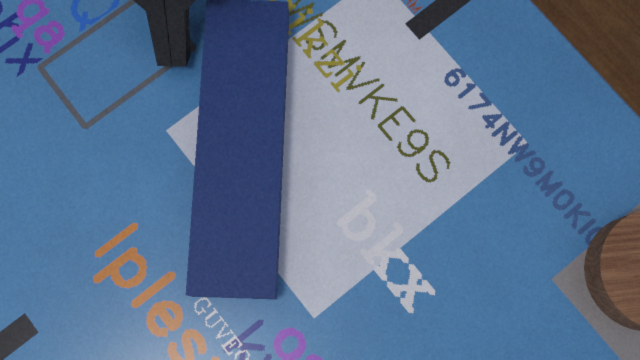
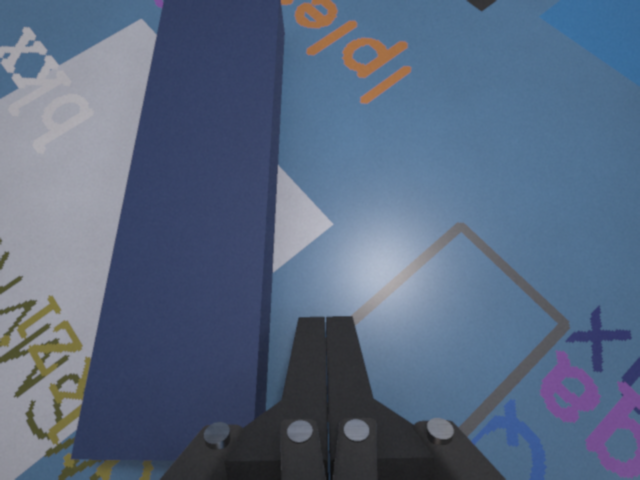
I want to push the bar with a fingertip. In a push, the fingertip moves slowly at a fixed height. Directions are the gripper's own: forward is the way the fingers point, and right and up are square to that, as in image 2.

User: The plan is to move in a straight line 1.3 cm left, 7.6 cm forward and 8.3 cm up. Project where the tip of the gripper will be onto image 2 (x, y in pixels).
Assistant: [285, 41]

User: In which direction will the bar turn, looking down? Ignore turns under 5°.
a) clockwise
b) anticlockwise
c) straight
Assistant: c

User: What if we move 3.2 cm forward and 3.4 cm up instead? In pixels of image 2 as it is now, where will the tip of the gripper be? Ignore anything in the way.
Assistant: [322, 191]

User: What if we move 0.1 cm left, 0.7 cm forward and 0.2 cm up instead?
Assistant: [322, 315]

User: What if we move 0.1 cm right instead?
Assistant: [329, 335]

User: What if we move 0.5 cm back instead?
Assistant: [326, 346]
